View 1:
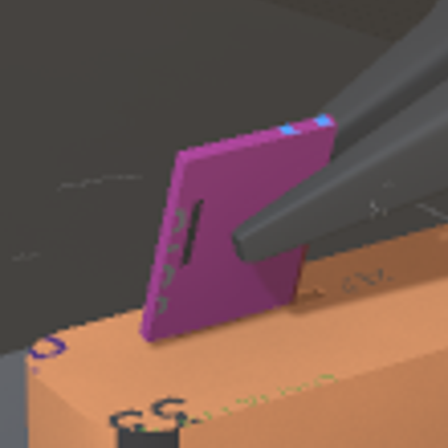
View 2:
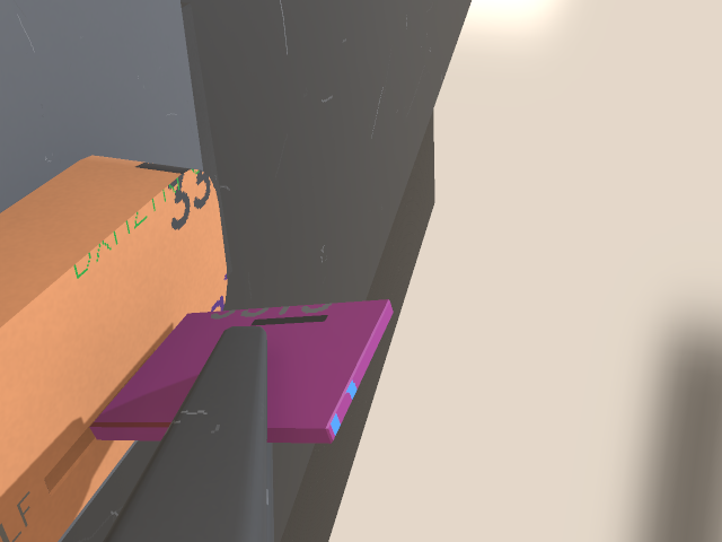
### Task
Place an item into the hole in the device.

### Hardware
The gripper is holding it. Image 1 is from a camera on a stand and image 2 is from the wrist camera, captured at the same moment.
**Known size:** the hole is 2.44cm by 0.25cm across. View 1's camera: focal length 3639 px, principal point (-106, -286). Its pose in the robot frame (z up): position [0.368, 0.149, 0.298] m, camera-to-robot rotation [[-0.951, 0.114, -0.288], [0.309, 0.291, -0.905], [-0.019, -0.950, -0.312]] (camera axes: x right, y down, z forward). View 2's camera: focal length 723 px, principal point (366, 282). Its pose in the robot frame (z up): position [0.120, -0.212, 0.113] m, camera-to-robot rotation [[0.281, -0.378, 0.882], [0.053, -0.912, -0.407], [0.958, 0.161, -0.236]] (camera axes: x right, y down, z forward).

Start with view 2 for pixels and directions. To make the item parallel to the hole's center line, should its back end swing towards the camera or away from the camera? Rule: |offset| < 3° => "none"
Away
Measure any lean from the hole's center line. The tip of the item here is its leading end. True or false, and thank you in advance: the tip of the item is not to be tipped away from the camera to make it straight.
True
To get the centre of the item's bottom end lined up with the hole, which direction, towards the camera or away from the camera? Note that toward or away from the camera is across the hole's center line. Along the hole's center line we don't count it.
Towards
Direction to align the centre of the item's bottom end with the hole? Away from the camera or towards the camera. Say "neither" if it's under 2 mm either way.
Towards
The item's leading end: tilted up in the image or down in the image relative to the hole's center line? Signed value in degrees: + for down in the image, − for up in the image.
10
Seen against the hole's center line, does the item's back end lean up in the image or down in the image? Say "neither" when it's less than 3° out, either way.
Up
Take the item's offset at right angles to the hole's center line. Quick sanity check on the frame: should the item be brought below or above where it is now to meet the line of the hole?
Below
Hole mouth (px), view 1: (248, 311)
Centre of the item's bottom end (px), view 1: (217, 318)
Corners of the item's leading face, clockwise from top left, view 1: (138, 334), (286, 293), (294, 303), (146, 344)
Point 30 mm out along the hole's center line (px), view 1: (250, 113)
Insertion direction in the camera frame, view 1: [0.02, 0.95, 0.31]
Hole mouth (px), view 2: (109, 414)
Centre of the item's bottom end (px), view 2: (145, 370)
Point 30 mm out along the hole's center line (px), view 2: (329, 465)
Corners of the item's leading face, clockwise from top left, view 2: (186, 313), (191, 325), (95, 440), (88, 427)
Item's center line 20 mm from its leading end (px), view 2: (275, 366)
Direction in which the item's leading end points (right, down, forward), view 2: [-0.92, 0.07, 0.39]
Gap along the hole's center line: 1.7 mm
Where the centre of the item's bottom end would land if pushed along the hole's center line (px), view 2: (133, 368)
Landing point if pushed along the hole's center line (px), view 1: (217, 330)
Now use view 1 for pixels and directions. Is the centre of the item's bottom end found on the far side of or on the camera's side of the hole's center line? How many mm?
5.6 mm to the camera's side
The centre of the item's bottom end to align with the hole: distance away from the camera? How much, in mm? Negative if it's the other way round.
5.6
